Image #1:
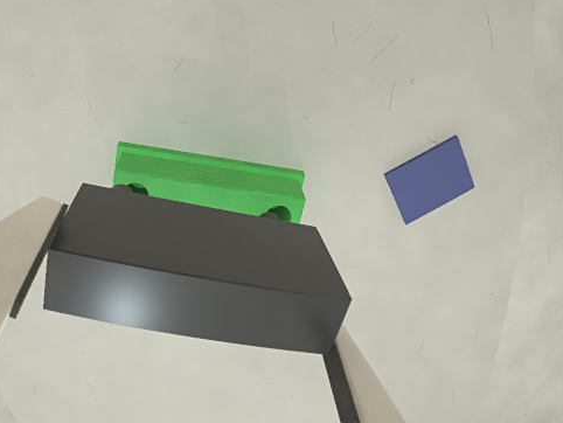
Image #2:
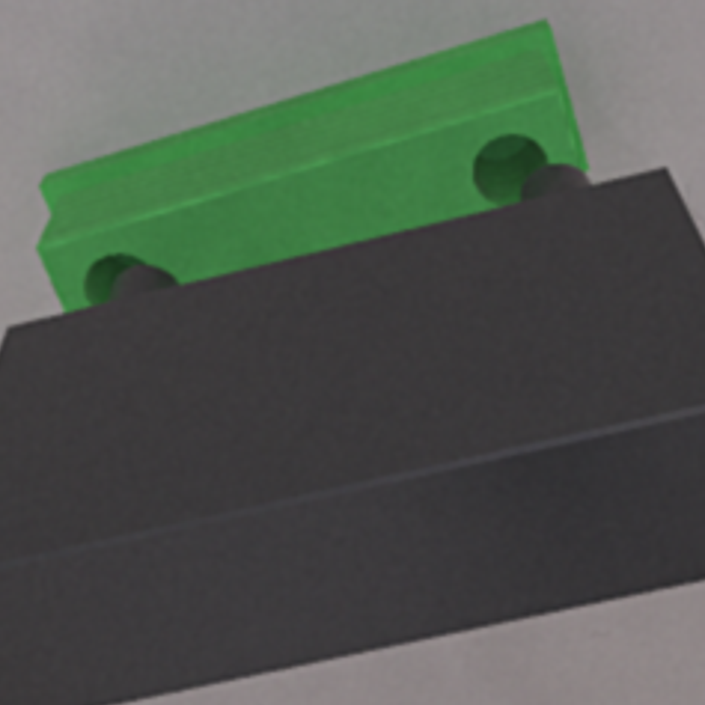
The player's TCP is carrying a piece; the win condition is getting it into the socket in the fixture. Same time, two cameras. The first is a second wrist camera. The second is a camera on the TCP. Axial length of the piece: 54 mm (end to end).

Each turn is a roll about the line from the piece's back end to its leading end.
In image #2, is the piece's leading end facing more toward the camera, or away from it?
Away
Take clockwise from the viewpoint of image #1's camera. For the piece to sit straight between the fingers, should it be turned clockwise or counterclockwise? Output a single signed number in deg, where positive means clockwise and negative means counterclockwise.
+15.0
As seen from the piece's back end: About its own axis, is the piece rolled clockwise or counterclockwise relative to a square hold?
Counterclockwise
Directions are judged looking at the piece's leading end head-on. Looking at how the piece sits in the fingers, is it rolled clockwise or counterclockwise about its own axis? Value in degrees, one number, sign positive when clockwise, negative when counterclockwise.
+15.0
